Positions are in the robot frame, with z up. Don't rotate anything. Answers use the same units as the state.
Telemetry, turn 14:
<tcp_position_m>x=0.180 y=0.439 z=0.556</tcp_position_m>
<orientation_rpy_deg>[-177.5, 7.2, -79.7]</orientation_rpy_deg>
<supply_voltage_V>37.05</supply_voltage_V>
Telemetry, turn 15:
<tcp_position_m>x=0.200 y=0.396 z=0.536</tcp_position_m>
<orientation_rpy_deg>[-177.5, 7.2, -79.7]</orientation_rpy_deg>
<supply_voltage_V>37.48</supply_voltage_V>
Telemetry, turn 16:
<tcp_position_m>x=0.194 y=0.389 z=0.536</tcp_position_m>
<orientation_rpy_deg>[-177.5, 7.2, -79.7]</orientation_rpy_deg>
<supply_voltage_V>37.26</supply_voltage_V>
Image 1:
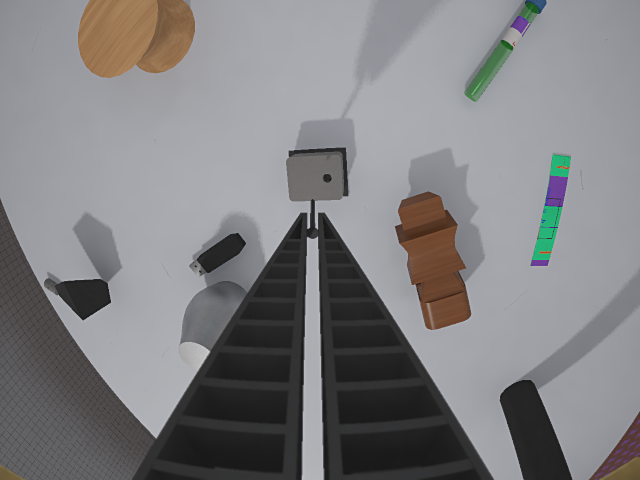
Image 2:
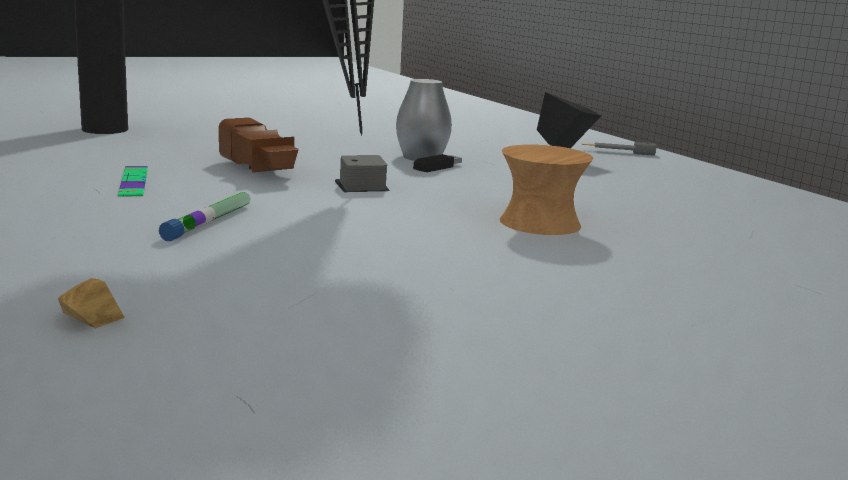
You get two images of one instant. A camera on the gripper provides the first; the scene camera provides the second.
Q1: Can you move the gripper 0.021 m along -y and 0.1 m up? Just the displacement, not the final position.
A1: x=0.000 y=-0.021 z=0.100
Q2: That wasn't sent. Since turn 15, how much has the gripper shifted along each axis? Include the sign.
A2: x=-0.006 y=-0.007 z=0.000
